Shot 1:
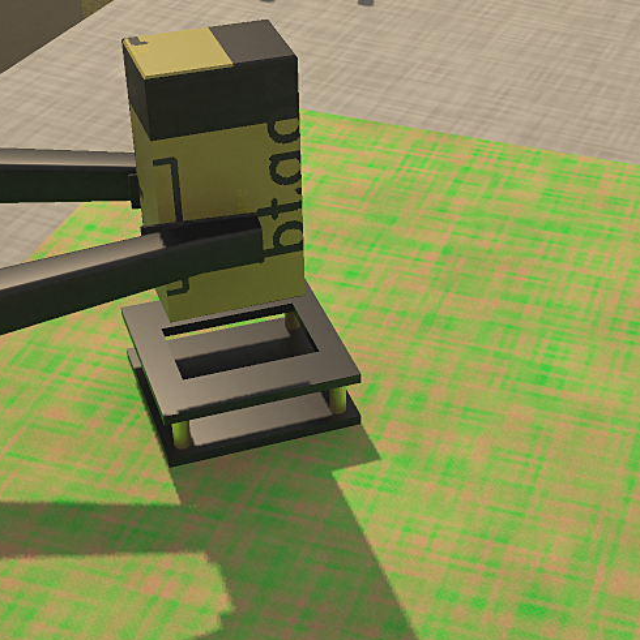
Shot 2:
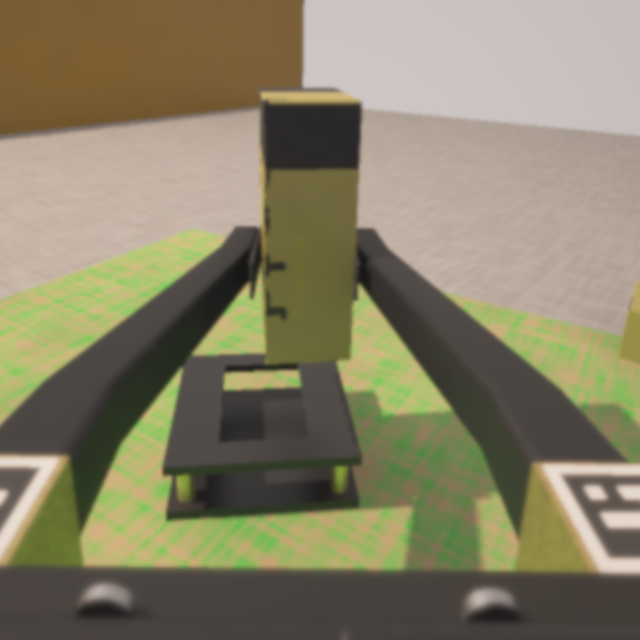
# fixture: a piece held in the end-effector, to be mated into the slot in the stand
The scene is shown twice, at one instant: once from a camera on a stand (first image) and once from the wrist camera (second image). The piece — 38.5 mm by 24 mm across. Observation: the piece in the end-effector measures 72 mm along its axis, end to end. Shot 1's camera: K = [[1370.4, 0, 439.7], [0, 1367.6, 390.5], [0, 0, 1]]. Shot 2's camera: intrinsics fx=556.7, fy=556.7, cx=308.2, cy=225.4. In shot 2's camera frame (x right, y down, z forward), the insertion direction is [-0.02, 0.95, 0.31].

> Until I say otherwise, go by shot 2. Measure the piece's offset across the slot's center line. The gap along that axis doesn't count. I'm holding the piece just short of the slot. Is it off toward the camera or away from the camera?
It's off toward the camera.
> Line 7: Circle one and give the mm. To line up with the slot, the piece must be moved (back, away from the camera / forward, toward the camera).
Back, away from the camera, 5 mm
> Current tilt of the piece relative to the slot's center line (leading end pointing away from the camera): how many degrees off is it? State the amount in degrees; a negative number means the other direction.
0
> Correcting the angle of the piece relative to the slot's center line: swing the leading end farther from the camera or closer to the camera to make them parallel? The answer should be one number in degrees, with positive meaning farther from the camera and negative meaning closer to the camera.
0
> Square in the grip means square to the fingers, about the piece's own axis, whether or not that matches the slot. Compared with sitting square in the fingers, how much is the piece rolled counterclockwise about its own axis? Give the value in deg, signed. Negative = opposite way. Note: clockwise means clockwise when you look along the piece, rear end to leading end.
6
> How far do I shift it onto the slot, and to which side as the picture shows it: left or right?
13 mm to the left
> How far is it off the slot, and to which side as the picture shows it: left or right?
13 mm to the right
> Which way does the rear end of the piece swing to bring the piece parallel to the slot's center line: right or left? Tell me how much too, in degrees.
0°
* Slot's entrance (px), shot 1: (239, 340)
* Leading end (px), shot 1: (226, 287)
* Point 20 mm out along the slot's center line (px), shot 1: (235, 285)
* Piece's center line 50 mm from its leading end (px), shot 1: (214, 127)
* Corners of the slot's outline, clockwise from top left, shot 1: (161, 328), (292, 303), (319, 351), (182, 380)
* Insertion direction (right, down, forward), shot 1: [-0.03, 0.78, 0.62]
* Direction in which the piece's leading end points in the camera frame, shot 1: [-0.03, 0.78, 0.62]
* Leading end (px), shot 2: (301, 329)
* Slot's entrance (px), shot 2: (262, 398)
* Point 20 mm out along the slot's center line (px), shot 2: (262, 345)
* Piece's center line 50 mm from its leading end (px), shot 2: (304, 173)
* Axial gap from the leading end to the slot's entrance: 28 mm
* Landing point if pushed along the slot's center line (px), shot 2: (300, 406)
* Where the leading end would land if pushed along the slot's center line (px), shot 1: (232, 366)
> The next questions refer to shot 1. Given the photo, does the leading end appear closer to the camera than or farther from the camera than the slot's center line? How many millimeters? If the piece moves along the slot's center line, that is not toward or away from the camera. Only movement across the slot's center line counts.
Closer, 13 mm
